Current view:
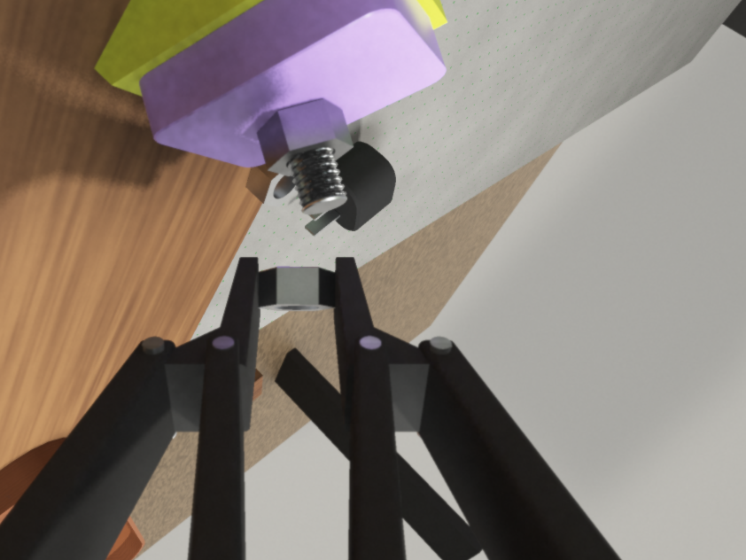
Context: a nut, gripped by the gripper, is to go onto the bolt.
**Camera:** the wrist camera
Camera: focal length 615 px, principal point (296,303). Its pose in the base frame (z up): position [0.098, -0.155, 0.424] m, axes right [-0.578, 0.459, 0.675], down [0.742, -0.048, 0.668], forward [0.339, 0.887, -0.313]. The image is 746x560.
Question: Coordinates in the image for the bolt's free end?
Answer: (325,206)
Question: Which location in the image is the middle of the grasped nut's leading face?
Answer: (296,271)
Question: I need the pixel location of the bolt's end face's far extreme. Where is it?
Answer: (325,211)
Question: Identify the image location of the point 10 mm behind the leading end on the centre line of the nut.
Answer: (296,307)
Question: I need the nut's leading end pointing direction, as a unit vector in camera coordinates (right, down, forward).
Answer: [0.00, -1.00, 0.10]
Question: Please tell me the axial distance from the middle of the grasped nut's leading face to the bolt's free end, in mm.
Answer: 10.2 mm
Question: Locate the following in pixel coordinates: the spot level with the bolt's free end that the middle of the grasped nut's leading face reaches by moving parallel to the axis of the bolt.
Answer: (286,237)
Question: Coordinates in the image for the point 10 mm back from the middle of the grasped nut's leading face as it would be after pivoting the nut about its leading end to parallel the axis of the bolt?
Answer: (306,305)
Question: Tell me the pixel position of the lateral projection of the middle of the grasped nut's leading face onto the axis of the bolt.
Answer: (336,246)
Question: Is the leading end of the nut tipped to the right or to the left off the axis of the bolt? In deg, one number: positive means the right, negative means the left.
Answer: +16
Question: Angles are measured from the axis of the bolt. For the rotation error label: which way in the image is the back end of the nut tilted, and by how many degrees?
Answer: Left, 16°
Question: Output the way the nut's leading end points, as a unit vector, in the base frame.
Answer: [-0.71, 0.14, -0.70]
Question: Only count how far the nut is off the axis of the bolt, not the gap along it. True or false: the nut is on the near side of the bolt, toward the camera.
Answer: False
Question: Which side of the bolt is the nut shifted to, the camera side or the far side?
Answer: The far side, 22.8 mm.
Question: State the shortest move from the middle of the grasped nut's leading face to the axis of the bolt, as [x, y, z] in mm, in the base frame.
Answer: [-17.3, -15.9, 10.5]
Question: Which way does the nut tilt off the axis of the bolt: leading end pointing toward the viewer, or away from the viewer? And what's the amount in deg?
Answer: Away, 1°
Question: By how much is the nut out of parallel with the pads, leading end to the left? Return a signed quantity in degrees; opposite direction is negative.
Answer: 0
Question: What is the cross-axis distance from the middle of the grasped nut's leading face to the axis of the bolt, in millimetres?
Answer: 25.8 mm
